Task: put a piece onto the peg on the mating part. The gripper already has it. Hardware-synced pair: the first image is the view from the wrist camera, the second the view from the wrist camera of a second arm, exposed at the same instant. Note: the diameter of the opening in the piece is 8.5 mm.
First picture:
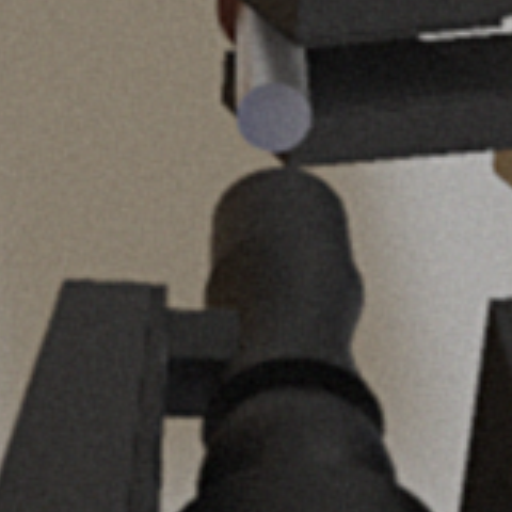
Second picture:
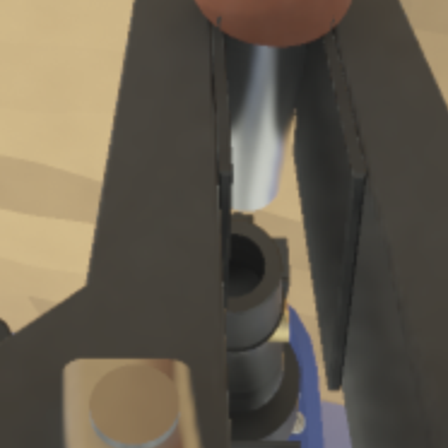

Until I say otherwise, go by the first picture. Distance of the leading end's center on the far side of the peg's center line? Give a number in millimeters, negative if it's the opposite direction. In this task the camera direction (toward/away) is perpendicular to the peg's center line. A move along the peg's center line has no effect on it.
0.0
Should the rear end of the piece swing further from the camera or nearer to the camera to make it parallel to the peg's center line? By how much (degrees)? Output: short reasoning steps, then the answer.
Leading end at (279, 224)
30 mm back along its center line: (293, 436)
If it were straight, that would be at (289, 413)
The difference has a component of 24.0 px further from the camera
At about 11.08 px/mm, that's 24.0 / 11.08 = 2.2 mm
Its rear end leans asin(2.2 / 30) = 4° that way, so its leading end points nearer to the camera
=> Nearer, 4 degrees
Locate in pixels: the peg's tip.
(273, 117)
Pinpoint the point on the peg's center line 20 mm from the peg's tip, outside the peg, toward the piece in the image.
(277, 199)
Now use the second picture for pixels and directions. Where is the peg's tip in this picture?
(244, 176)
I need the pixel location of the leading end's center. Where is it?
(233, 264)
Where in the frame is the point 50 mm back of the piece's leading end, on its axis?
(238, 387)
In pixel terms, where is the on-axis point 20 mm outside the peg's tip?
(235, 248)
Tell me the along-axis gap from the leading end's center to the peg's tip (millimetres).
25.3 mm
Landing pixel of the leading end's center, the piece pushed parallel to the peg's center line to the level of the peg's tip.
(244, 176)
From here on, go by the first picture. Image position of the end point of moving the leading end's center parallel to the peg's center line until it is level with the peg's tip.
(273, 117)
